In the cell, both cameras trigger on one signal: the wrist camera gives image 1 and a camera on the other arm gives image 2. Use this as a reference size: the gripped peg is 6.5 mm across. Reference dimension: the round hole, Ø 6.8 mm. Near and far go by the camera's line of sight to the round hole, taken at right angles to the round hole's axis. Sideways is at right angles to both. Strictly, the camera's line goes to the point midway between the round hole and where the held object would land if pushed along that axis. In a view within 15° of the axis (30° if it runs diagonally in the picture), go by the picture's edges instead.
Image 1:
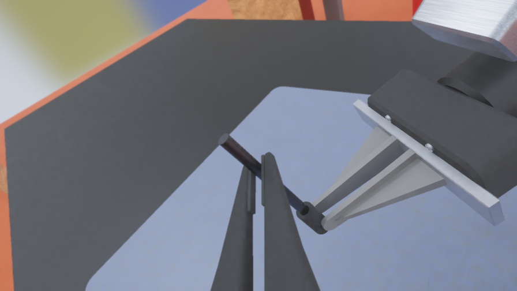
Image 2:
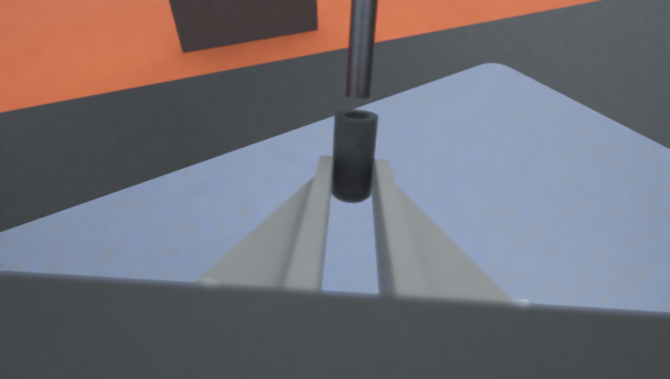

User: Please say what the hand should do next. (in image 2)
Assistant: It's lined up and straight, so guide it straight in.
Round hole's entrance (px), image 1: (304, 210)
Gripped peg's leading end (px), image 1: (299, 206)
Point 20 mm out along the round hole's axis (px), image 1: (286, 194)
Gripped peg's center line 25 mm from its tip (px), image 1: (276, 185)
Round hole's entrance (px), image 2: (356, 115)
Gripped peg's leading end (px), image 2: (357, 95)
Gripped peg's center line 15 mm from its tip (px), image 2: (362, 35)
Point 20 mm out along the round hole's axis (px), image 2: (362, 36)
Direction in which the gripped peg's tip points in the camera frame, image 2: [-0.05, 0.90, 0.43]
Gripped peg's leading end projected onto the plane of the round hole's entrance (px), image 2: (356, 115)
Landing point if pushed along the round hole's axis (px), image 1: (304, 210)
